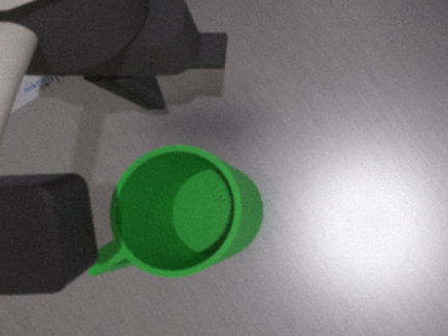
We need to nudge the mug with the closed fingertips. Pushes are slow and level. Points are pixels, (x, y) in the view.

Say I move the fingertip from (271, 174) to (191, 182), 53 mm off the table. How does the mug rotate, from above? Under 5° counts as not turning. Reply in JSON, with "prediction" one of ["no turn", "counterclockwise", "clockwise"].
{"prediction": "counterclockwise"}
